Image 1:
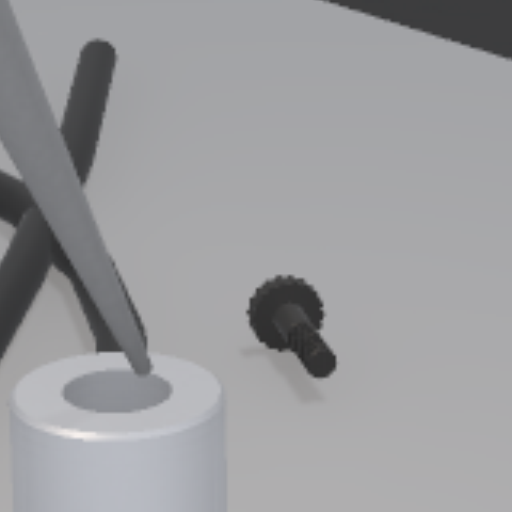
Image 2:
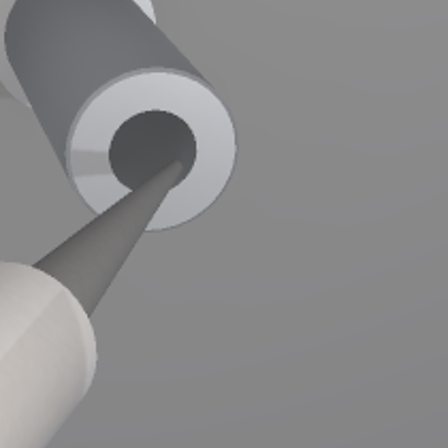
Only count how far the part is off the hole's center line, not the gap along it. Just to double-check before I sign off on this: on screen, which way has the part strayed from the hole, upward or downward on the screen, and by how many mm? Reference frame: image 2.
Downward, 1.0 mm
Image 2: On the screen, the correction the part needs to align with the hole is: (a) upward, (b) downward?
(a) upward
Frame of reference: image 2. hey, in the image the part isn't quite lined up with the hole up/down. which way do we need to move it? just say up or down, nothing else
up
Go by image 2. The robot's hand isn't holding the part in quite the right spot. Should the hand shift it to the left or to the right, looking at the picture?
It should shift it to the left.
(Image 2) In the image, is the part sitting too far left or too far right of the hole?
Right
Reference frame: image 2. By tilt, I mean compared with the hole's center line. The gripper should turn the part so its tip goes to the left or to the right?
So the tip goes to the left.
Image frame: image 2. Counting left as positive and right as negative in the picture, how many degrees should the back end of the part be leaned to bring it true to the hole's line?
-26°
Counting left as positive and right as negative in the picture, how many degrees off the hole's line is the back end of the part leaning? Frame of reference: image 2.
26°
